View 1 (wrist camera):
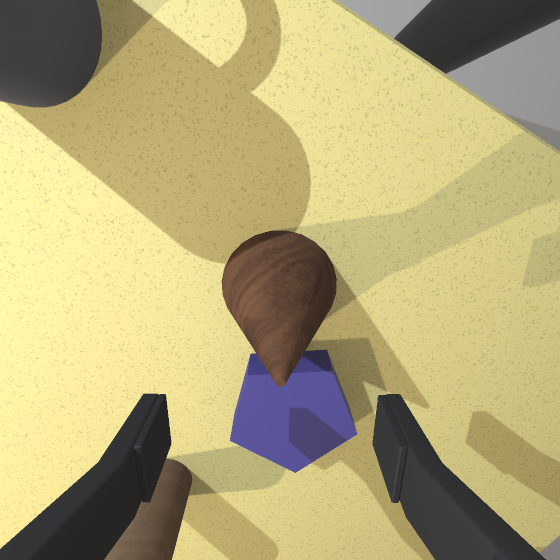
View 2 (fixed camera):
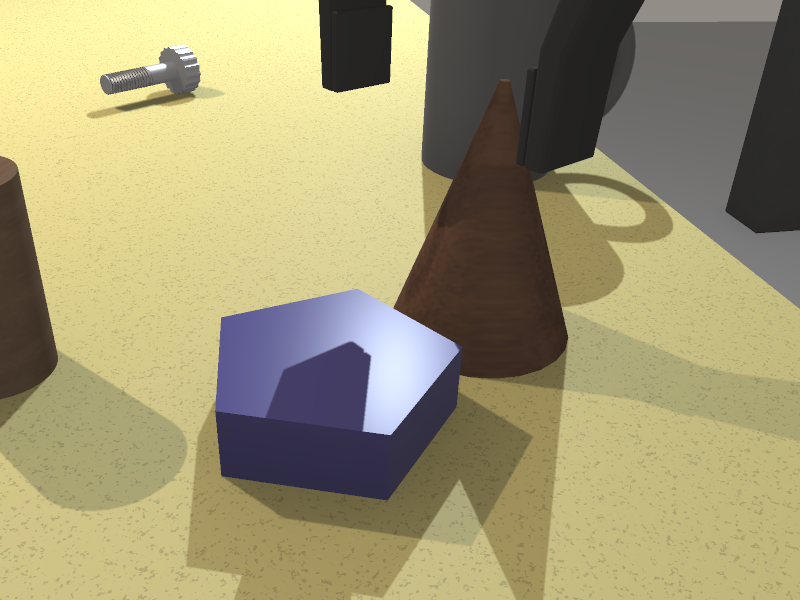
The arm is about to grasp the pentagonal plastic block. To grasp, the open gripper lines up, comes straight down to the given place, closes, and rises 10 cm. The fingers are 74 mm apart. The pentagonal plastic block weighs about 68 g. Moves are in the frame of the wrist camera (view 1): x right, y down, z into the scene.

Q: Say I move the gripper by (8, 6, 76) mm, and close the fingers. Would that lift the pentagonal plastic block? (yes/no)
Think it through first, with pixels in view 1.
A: Open fingertips: (224, 377) and (353, 377)
Their height above the table: 9 mm
Way in: clear.
The fingers overlap it by 13 mm from their tips.
Width at the pads: 58 mm
Once gripped, the pads press on it about 20° from head-on.
Weight: about 68 g
Center of mass: (291, 407), 20 mm horizontally from the middle of where it's gripped
The pads can hold that.
Answer: yes

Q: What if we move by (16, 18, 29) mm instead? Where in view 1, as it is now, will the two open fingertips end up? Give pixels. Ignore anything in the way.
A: (227, 433) and (394, 433)

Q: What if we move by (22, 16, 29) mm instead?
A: (239, 428) and (406, 429)

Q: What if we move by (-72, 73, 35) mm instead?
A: (35, 549) and (197, 549)

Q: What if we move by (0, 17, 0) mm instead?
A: (169, 465) and (374, 465)
